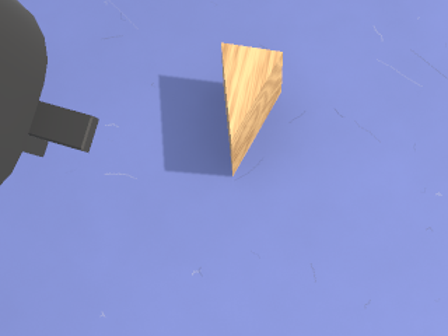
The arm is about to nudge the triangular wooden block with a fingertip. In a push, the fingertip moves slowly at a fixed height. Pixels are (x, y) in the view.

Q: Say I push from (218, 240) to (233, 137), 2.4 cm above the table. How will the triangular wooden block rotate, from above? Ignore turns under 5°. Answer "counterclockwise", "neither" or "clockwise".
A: neither
